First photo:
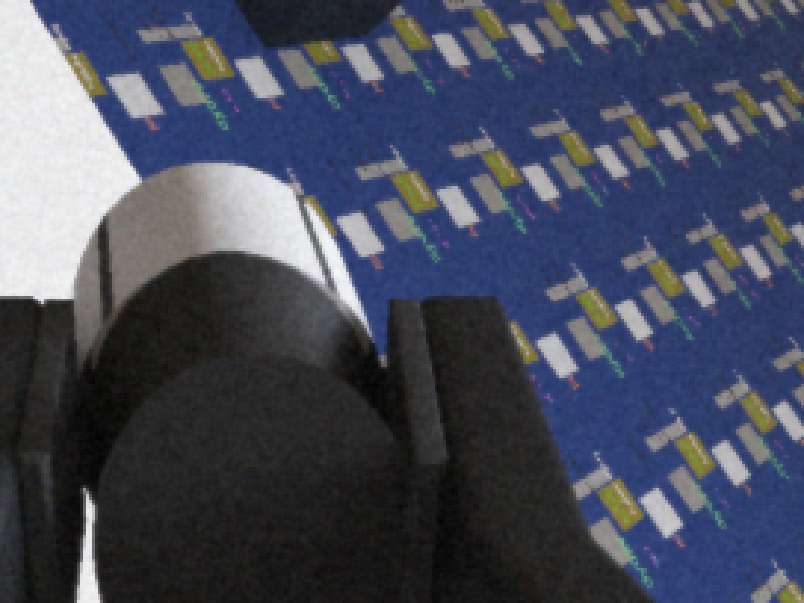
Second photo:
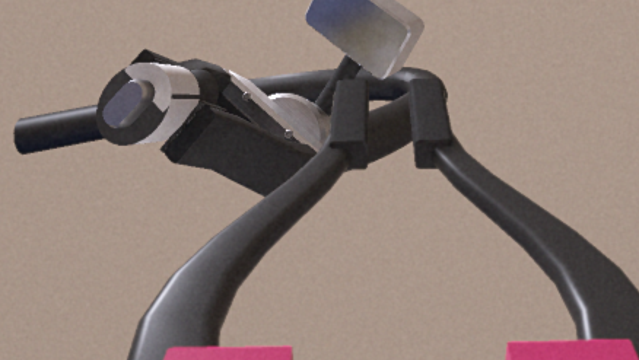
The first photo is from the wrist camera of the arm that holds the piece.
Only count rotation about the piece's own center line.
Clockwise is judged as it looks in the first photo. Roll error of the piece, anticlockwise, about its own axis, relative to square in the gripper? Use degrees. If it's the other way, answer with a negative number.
5

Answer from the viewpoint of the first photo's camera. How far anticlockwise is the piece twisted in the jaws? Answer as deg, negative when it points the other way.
5
